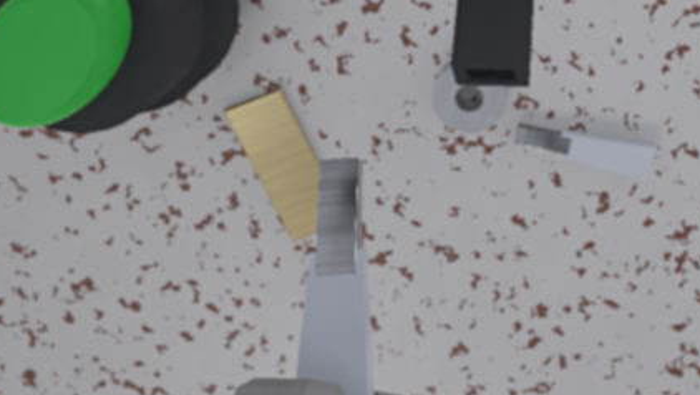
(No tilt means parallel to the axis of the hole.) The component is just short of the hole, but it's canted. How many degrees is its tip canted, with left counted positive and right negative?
+6°

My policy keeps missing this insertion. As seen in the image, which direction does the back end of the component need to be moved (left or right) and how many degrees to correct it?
Left, 6 degrees

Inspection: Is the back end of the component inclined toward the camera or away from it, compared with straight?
The back end is inclined 2° away from the camera.

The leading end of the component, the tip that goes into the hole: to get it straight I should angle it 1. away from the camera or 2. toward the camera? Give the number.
1

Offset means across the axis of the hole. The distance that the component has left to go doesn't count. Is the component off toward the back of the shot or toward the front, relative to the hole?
Toward the back

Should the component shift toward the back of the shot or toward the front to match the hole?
Toward the front

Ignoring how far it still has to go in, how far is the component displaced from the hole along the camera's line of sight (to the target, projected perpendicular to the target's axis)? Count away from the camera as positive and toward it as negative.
+25 mm

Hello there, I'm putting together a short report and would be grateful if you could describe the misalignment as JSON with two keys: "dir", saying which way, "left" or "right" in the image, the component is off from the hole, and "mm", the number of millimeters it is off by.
{"dir": "left", "mm": 17}

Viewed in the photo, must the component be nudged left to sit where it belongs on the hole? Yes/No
No

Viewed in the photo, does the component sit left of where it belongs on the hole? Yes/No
Yes
